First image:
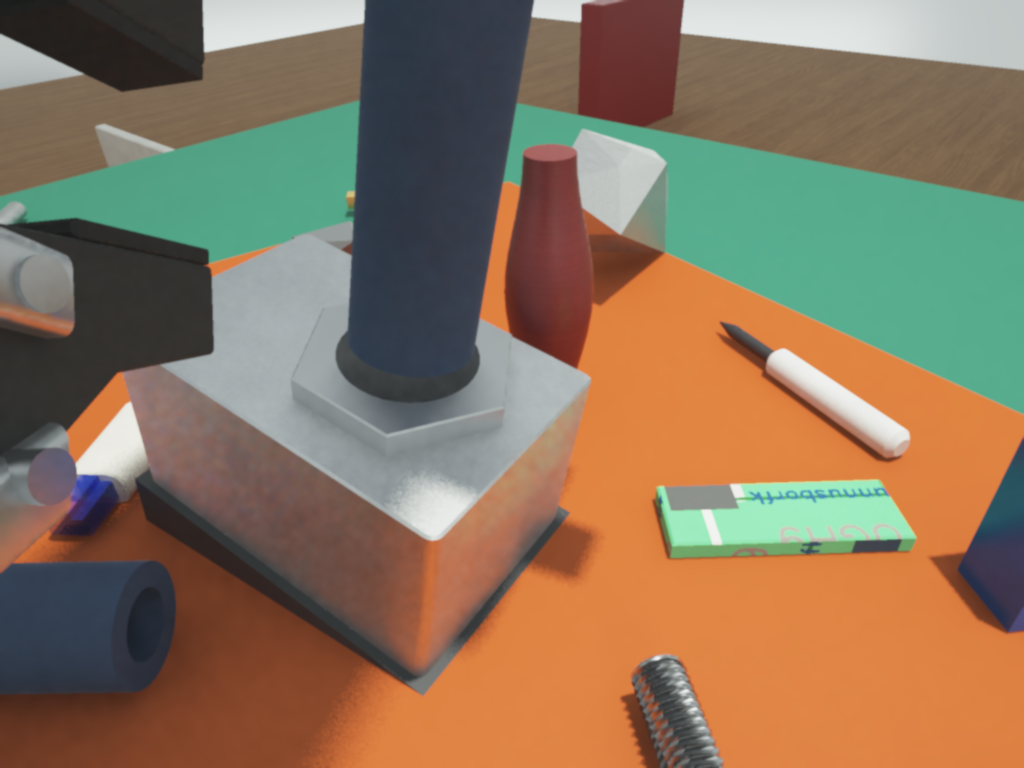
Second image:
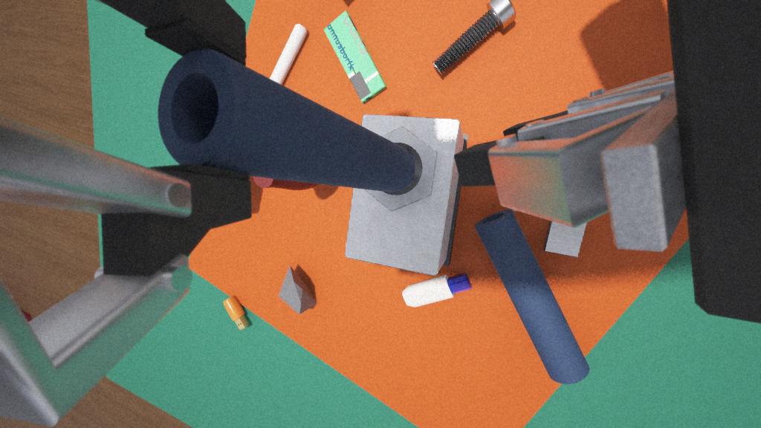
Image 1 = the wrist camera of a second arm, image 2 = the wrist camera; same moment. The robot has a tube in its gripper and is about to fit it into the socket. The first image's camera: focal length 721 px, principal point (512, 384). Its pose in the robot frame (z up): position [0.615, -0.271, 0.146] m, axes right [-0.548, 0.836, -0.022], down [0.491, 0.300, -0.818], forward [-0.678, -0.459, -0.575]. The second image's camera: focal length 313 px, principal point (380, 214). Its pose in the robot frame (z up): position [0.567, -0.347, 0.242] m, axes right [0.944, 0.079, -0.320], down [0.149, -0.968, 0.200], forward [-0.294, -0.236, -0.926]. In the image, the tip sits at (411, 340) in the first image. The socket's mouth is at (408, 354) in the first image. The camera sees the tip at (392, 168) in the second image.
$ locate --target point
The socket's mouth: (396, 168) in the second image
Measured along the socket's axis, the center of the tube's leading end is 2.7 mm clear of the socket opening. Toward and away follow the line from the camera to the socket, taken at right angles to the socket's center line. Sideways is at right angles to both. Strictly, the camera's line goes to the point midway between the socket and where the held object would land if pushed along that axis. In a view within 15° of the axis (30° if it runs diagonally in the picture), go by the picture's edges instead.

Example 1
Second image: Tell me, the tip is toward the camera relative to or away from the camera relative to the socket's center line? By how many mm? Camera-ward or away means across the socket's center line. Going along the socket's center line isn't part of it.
1 mm away
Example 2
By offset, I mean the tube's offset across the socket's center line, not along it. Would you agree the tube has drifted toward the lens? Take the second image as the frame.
No
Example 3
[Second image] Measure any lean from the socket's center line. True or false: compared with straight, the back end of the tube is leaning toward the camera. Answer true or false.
false
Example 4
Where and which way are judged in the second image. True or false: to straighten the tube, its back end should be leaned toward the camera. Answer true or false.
true
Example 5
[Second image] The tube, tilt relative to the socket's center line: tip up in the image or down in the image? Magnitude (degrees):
3° up
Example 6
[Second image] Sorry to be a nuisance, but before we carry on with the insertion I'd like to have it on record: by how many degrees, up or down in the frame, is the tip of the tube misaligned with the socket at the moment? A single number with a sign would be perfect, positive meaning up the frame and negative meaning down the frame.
+3°
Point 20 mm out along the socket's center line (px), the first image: (412, 276)
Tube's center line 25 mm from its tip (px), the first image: (423, 233)
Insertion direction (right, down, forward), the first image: [-0.13, 0.75, 0.65]
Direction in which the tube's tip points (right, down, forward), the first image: [-0.17, 0.81, 0.57]
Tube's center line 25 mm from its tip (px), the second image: (374, 163)
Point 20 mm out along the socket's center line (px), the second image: (386, 164)
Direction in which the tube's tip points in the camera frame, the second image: [0.40, -0.02, 0.92]
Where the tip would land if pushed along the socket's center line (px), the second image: (393, 169)
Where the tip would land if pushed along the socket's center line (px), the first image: (411, 350)
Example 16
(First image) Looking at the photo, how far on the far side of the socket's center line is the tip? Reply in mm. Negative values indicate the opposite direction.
1
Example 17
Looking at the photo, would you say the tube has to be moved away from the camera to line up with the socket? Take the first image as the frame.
No
